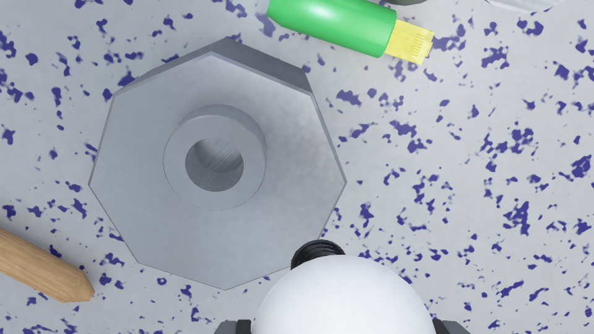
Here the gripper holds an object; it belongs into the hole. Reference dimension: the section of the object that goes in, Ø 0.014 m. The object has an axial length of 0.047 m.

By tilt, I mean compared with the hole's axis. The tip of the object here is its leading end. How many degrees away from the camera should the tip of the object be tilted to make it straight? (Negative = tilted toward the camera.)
-8°
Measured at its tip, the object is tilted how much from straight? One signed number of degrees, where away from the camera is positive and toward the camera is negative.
+8°
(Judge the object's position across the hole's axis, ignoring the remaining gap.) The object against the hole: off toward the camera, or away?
away
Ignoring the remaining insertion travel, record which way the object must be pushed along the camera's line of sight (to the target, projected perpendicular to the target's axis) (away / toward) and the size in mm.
Toward, 15 mm
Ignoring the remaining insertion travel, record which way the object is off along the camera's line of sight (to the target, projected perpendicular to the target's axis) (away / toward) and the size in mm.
Away, 15 mm
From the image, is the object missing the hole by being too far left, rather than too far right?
No
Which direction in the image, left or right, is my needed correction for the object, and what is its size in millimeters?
Left, 28 mm
